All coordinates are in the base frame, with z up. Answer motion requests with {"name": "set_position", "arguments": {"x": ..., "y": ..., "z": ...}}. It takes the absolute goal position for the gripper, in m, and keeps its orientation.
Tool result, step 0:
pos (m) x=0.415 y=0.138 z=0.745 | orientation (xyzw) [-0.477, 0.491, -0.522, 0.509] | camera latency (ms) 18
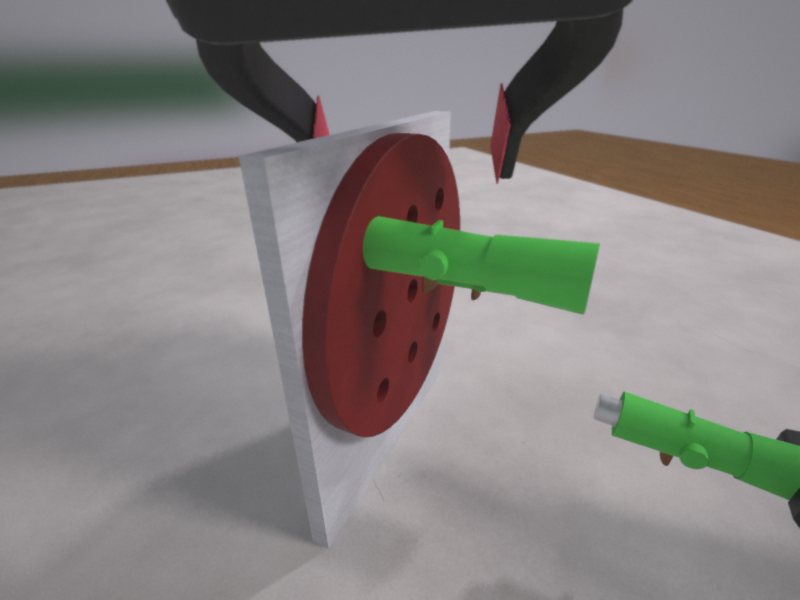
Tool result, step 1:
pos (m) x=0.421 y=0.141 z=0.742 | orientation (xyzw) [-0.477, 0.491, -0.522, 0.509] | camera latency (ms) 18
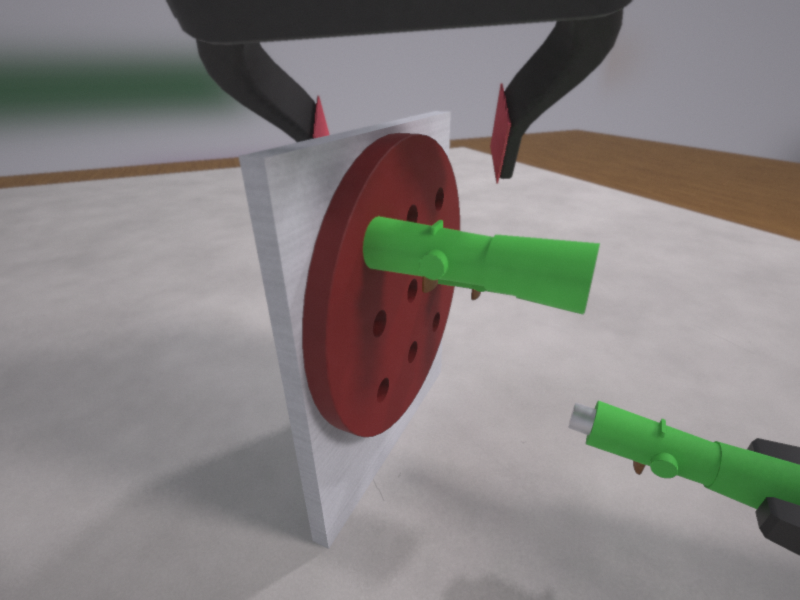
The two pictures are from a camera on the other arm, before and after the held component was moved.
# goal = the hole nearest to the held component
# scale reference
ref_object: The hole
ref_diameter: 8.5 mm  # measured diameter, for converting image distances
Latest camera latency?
18 ms
